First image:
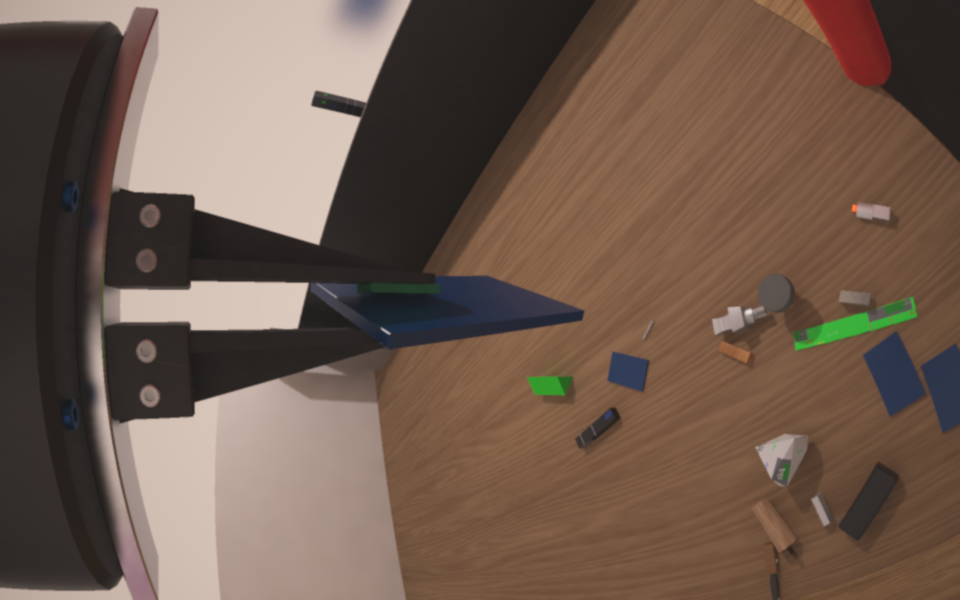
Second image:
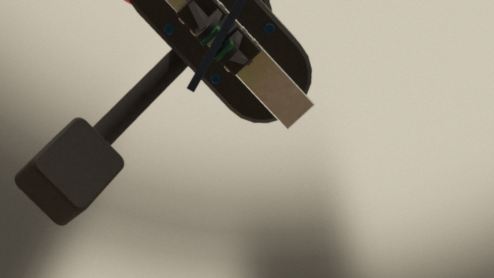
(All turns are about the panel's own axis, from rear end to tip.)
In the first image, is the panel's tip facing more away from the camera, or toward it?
Away
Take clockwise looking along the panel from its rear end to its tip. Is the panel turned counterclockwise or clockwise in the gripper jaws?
Clockwise
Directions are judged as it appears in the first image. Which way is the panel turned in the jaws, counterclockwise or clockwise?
Clockwise
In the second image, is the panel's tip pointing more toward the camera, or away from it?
Toward
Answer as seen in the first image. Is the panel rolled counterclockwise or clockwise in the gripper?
Clockwise
